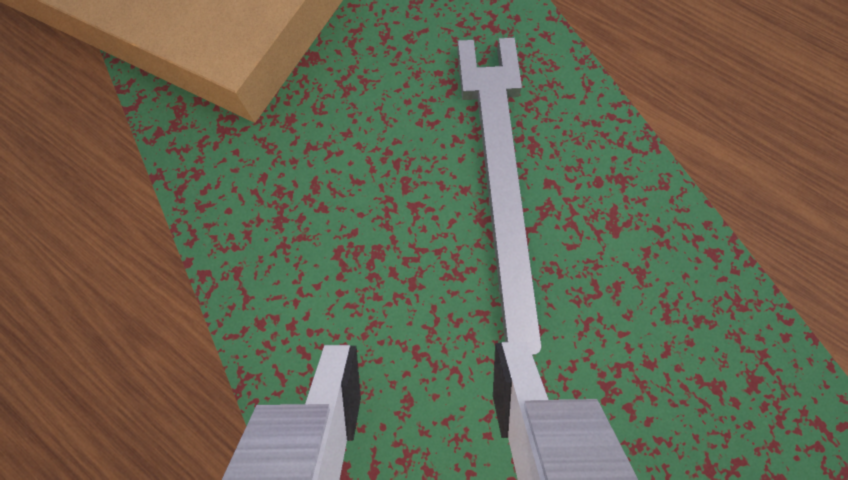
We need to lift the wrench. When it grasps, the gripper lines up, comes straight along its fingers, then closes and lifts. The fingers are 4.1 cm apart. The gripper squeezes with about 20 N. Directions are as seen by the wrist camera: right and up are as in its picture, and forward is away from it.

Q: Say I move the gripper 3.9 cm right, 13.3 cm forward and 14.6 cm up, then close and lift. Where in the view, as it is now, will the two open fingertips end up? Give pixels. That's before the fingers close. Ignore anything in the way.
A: (455, 61) and (524, 60)

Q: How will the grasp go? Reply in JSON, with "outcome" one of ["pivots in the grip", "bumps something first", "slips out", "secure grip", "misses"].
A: {"outcome": "secure grip"}
